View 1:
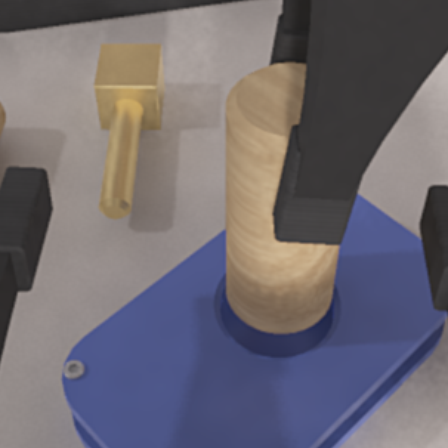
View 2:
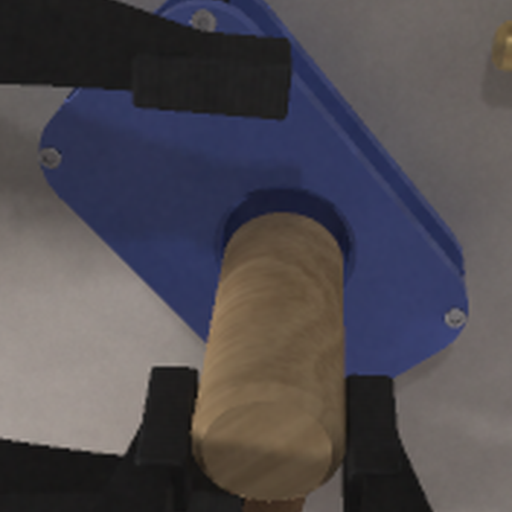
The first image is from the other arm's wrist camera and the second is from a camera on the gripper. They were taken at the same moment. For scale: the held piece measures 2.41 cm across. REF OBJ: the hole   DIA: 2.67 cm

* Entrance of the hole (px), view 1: (277, 303)
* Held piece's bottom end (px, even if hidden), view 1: (278, 293)
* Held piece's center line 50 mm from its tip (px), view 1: (290, 134)
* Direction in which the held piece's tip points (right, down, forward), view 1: [0.00, 0.69, 0.72]
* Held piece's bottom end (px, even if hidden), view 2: (283, 261)
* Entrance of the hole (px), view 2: (284, 251)
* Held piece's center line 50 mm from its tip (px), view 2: (269, 416)
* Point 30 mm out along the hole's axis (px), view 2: (269, 332)
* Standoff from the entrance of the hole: 3.9 mm
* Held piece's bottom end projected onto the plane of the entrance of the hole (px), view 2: (285, 252)
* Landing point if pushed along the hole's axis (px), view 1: (277, 303)

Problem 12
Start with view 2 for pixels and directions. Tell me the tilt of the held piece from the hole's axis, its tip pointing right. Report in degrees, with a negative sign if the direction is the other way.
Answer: -3

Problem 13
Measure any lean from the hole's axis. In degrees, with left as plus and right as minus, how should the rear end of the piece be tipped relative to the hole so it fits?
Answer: +3°

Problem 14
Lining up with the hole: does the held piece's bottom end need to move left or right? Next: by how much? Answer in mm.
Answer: Left, 0.1 mm

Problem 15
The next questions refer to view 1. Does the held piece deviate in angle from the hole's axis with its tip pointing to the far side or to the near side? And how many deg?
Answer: Near side, 3°

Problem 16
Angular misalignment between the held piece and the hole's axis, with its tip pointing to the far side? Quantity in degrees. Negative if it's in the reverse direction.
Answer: -3
